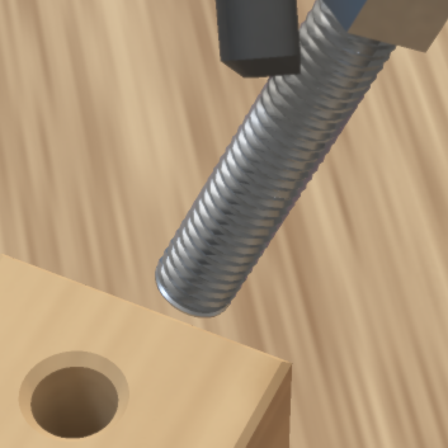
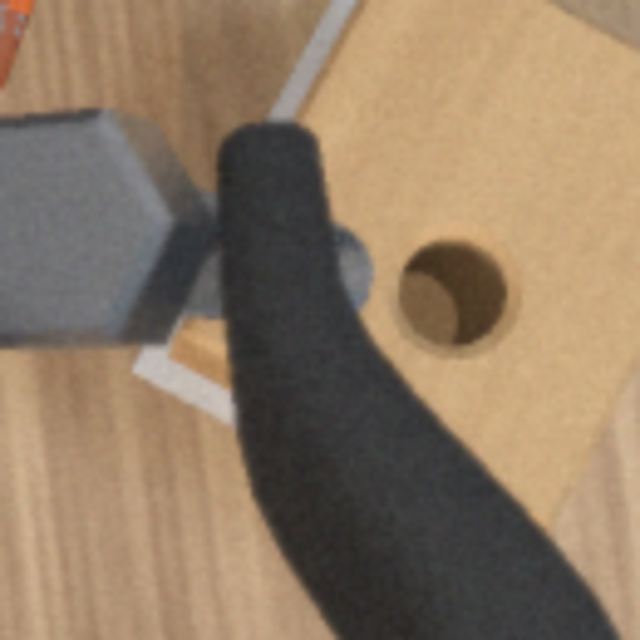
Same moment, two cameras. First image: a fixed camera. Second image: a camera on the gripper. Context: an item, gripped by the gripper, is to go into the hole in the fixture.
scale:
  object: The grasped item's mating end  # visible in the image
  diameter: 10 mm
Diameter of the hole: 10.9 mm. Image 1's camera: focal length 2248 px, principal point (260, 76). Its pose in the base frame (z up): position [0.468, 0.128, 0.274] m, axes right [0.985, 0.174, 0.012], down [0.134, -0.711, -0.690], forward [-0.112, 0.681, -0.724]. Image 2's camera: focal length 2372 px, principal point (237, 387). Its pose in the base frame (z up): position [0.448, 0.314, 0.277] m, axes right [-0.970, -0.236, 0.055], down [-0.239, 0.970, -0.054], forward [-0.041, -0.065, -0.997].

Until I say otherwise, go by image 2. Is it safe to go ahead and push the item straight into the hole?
No. Swing the item's back end 23 degrees right and 2 degrees up in the image, pivoting on its tip. Move the item 14.7 mm right and 0.5 mm up in the image. Then slide it straight in.
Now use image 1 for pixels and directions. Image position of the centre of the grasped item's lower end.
(191, 287)
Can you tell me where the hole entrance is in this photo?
(74, 395)
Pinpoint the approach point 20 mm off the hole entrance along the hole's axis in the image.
(65, 295)
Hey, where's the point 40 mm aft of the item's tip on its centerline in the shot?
(336, 53)
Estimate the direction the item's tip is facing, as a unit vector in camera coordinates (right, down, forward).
[-0.41, 0.68, 0.61]
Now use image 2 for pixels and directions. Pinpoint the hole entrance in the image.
(454, 291)
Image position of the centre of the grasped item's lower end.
(323, 275)
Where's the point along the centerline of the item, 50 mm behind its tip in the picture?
(99, 237)
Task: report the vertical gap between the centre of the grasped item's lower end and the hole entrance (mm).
19.8 mm
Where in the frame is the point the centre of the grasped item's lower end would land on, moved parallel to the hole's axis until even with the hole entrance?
(305, 295)
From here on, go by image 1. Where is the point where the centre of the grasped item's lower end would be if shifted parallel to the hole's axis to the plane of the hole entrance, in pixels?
(193, 386)
